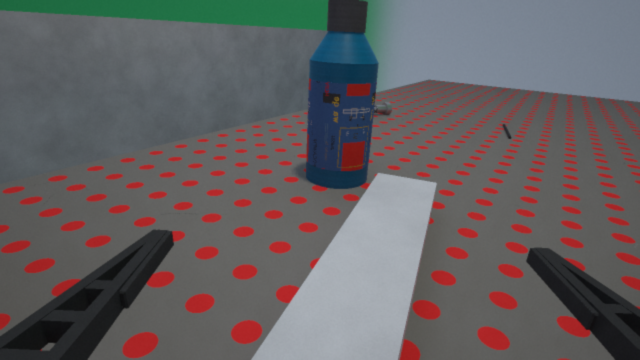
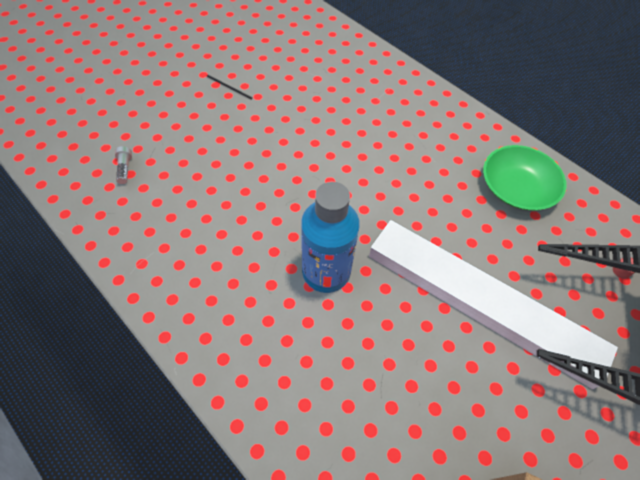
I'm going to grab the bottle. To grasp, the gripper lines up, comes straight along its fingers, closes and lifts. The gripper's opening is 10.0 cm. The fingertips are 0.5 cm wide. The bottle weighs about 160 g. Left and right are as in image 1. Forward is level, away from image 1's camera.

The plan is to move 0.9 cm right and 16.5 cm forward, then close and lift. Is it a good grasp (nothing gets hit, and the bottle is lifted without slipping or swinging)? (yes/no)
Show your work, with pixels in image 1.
Open fingertips: (275, 115) and (415, 122)
Their height above the table: 5.6 cm
Way in: clear.
Between the pads: nothing. They close 0.4 cm short of it.
Answer: no

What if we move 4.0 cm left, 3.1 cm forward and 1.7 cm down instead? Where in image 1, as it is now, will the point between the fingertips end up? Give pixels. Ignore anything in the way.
(234, 235)

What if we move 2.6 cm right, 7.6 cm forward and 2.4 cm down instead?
(386, 206)

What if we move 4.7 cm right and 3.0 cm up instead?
(544, 150)

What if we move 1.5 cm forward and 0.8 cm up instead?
(349, 198)

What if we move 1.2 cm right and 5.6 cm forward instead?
(369, 175)

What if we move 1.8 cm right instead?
(413, 248)
